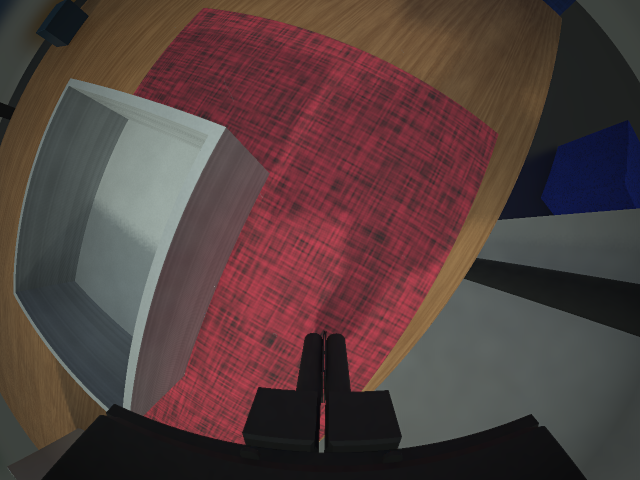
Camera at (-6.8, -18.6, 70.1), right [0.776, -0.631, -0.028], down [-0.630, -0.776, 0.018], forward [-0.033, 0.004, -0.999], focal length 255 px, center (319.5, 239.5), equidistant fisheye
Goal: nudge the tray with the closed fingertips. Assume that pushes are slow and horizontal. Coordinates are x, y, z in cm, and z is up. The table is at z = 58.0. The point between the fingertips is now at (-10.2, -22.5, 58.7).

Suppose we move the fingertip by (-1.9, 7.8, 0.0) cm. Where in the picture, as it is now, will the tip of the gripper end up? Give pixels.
(195, 241)

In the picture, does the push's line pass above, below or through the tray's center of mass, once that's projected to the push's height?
Above it

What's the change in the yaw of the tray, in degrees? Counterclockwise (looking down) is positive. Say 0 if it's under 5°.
10
